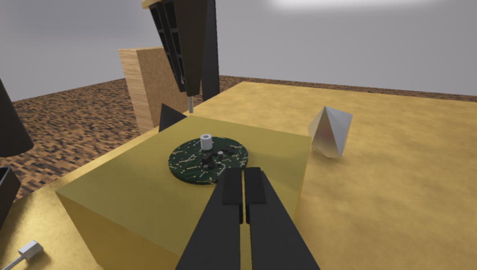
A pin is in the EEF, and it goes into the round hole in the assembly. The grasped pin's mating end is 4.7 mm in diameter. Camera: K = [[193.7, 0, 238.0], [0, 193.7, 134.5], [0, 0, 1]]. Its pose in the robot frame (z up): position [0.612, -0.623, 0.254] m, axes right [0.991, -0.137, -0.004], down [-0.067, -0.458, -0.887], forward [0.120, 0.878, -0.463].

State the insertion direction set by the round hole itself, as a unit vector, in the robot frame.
[0.00, 0.00, -1.00]
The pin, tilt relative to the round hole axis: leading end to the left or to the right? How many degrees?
Left, 5°
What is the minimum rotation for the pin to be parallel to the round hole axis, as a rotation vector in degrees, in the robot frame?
[-1, -5, 0]
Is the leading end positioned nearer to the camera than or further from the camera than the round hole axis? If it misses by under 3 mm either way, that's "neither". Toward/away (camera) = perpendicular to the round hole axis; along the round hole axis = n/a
Further
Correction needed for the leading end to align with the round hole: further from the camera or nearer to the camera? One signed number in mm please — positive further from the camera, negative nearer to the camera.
-23.5
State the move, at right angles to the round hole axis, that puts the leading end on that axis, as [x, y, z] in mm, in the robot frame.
[14.1, -22.4, 0.0]
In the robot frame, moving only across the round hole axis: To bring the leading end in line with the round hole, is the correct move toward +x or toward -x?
+x
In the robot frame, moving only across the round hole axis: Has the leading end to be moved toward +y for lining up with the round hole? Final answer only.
No
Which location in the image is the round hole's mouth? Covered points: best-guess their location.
(205, 136)
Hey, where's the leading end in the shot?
(191, 112)
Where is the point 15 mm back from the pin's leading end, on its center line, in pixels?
(190, 98)
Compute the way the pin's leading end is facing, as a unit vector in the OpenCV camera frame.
[-0.08, 0.88, 0.46]
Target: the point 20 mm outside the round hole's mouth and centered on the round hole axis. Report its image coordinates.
(204, 118)
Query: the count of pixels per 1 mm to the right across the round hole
1.0
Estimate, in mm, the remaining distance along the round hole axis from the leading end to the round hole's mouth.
17.9 mm
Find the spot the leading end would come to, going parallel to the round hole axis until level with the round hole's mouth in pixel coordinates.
(193, 128)
